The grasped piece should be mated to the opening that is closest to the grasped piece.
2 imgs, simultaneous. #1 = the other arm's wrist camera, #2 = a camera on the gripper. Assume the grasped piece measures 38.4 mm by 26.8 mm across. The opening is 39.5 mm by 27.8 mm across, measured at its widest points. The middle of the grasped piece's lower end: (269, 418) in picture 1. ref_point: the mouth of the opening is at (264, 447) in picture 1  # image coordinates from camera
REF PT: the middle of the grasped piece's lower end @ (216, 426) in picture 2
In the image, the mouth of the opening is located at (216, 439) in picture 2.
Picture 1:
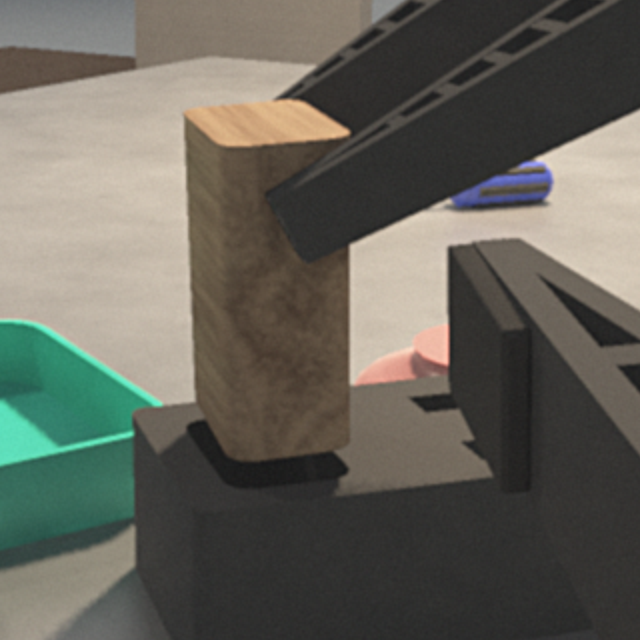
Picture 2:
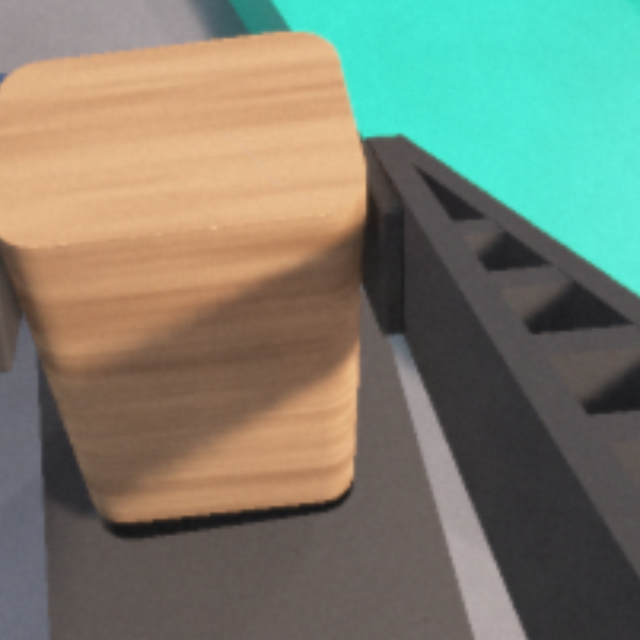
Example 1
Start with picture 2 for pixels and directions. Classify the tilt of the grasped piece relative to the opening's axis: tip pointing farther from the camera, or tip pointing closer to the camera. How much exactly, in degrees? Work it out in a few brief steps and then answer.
If it were straight, the grasped piece would be seen about 25° from end-on
It's seen about 28° from end-on
Its rear end leans 28 - 25 = 3° farther from the camera, so its tip points closer to the camera
Answer: Closer, 3°

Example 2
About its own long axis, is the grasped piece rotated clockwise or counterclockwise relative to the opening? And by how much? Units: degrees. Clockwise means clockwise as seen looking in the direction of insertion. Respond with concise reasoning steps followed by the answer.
Across its tip, its midline runs from (90, 440) to (343, 412)
Matched to the opening, that would run from (90, 446) to (342, 406)
So it's rolled about 3° clockwise
Answer: Clockwise, 3°

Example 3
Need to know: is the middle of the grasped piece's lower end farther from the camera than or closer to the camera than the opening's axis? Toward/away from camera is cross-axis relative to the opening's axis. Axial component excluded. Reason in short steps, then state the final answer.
Picture 2: tip at (216, 426), opening at (216, 439)
Picture 1: tip at (269, 418), opening at (264, 447)
Let g be the gap along the axis, d the offset away from picture 2's camera, and s the offset to the right in picture 2
s ≈ 0.1 mm
In picture 2 it looks 1.8 mm out along the axis: 0.42 g + 0.91 d = 1.8
In picture 1 it looks 6.4 mm out along the axis: 0.92 g - 0.1 d + 0.38 s = 6.4
Solving: g = 6.8 mm, d = -1.2 mm
Answer: Closer

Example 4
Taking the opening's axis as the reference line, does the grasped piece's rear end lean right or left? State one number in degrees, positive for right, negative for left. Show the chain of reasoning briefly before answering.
Tip at (216, 426)
50 mm back along its center line: (185, 223)
If it were straight, that would be at (202, 235)
The difference has a component of 16.5 px left
At about 8.59 px/mm, that's 16.5 / 8.59 = 1.9 mm
Its rear end leans asin(1.9 / 50) = 2° that way, so its tip points right
Answer: -2
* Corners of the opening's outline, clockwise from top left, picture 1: (179, 421), (293, 409), (357, 476), (230, 492)
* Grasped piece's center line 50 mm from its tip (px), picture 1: (264, 197)
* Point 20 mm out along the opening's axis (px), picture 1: (264, 361)
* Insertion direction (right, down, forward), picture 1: [0.01, 0.96, 0.27]
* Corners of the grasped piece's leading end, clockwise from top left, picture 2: (89, 363), (328, 336), (359, 497), (91, 526)
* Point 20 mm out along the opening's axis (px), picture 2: (212, 378)
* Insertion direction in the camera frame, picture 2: [0.06, 0.64, 0.77]
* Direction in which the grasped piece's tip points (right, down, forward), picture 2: [0.10, 0.66, 0.74]
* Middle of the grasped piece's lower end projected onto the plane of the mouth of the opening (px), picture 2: (217, 445)
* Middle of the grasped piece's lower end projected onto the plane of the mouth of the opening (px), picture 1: (269, 447)
